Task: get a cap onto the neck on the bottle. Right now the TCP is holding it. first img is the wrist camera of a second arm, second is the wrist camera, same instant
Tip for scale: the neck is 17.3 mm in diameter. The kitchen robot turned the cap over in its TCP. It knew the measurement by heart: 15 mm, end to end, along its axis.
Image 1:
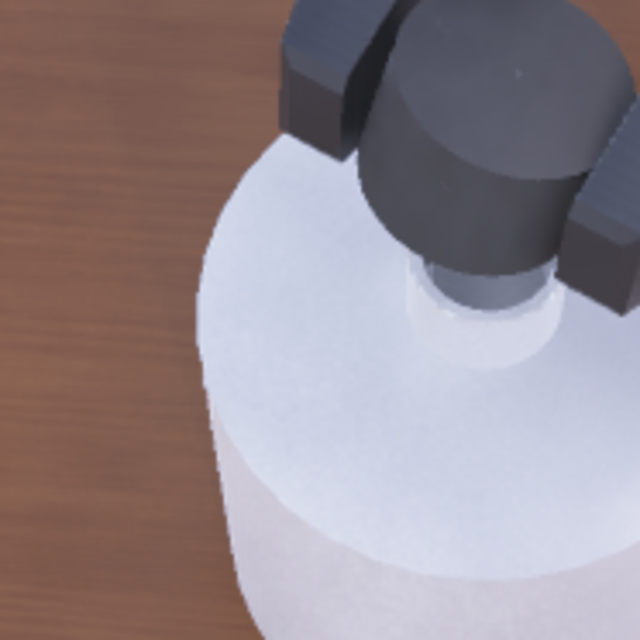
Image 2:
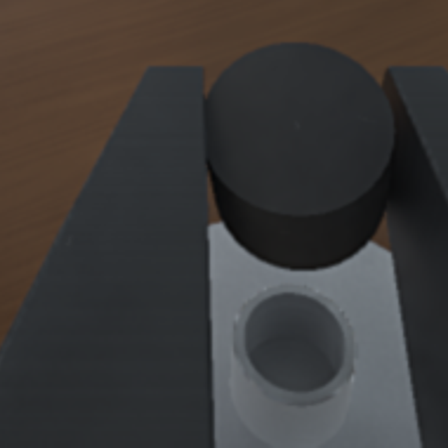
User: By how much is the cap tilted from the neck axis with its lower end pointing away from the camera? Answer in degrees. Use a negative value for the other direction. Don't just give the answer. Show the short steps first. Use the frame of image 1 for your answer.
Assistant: Lower end at (471,179)
10 mm back along its center line: (499,114)
If it were straight, that would be at (475,126)
The difference has a component of 15.3 px away from the camera
At about 9.55 px/mm, that's 15.3 / 9.55 = 1.6 mm
Its back end leans asin(1.6 / 10) = 9° that way, so its lower end points towards the camera
Final answer: -9
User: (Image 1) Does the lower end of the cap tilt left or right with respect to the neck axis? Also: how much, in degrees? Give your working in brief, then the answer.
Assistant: Lower end at (471,179)
10 mm back along its center line: (499,114)
If it were straight, that would be at (475,126)
The difference has a component of 22.9 px right
At about 10.95 px/mm, that's 22.9 / 10.95 = 2.1 mm
Its back end leans asin(2.1 / 10) = 12° that way, so its lower end points left
Final answer: 12 degrees left
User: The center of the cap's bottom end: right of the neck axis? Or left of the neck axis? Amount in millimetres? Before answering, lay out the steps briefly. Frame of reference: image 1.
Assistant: Lower end at (471,179), neck at (488,250)
Gap along the axis ≈ 24.8 mm
Pushed straight on, it lands at (462,294)
Its miss has a component of 21.8 px left
Scale that way ≈ 9.52 px/mm
Offset = 21.8 / 9.52 = 2.3 mm
Final answer: 2.3 mm left
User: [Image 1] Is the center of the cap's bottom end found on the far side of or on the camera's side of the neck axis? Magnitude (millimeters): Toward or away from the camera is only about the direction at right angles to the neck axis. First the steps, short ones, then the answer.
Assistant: Image 1: lower end at (471,179), neck at (488,250)
Image 2: lower end at (299,183), neck at (294,339)
Let g be the gap along the axis, d the offset away from image 1's camera, and s the offset to the right in image 1
s ≈ -2.3 mm
In image 1 it looks 6.5 mm out along the axis: 0.46 g + 0.89 d + 0.01 s = 6.5
In image 2 it looks 17.9 mm out along the axis: 0.53 g - 0.66 d - 0.53 s = 17.9
Solving: g = 24.7 mm, d = -5.4 mm
Final answer: 5.4 mm to the camera's side
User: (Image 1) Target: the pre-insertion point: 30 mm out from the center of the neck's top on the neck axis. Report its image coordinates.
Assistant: (502,104)
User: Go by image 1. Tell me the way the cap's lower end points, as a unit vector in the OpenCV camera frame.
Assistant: [-0.22, 0.49, 0.84]
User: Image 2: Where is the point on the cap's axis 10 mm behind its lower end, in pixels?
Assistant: (297,144)
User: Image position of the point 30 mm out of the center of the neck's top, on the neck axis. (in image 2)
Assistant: (310,193)
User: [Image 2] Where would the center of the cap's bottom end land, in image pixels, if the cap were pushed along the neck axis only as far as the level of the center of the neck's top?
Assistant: (287,300)
